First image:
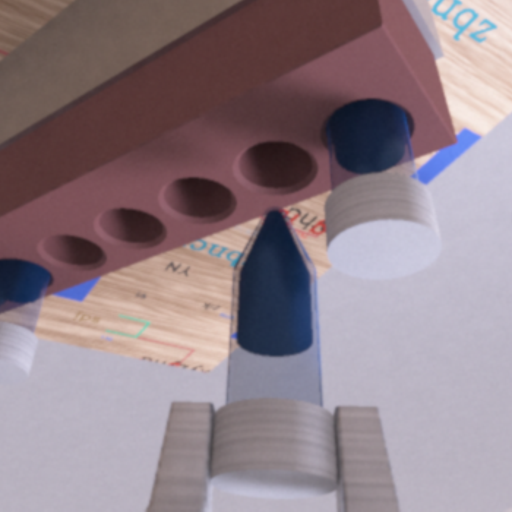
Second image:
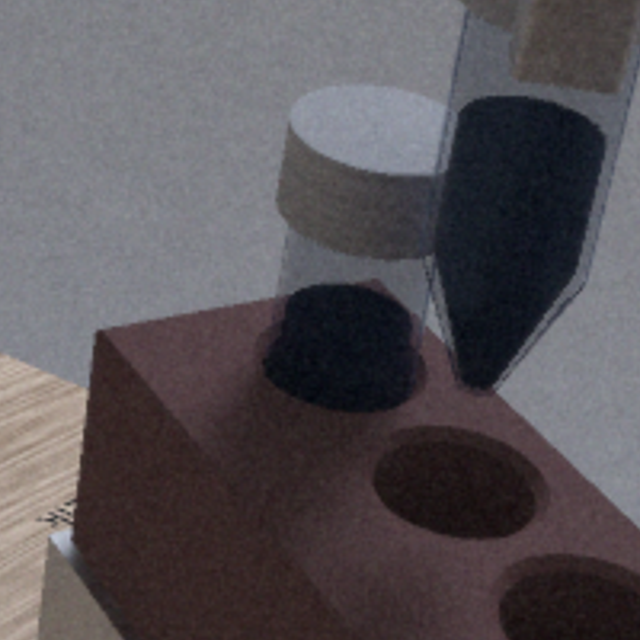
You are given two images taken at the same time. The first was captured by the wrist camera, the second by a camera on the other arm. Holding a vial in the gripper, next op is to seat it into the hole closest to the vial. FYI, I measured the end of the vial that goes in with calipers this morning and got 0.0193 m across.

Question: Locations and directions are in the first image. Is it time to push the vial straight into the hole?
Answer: Yes. It's lined up and straight, so push it straight in.
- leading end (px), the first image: (274, 212)
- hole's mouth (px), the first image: (275, 169)
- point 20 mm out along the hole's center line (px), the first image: (275, 232)
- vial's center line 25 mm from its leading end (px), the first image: (274, 303)
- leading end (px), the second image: (476, 385)
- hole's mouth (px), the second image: (456, 480)
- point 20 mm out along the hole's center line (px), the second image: (487, 341)
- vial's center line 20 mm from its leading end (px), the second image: (508, 238)
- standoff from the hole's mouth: 13.9 mm
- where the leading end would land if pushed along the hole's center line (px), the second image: (454, 480)
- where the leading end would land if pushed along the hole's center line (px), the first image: (274, 169)
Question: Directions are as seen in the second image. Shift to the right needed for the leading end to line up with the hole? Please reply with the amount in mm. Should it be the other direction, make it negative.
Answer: 0.1
